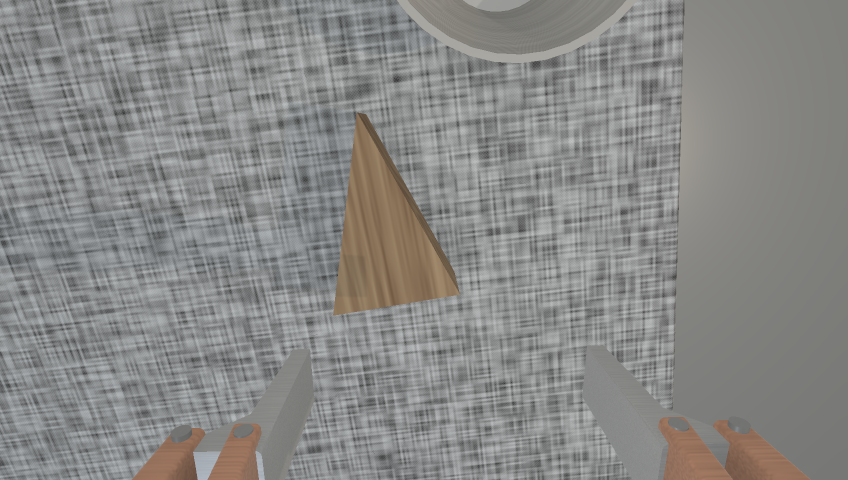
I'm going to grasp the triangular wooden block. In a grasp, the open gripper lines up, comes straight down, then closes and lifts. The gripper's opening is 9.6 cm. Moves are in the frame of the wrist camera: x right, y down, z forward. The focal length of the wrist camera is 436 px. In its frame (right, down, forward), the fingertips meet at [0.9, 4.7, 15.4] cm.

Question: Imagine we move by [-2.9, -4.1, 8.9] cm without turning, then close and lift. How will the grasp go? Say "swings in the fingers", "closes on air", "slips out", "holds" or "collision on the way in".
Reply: holds
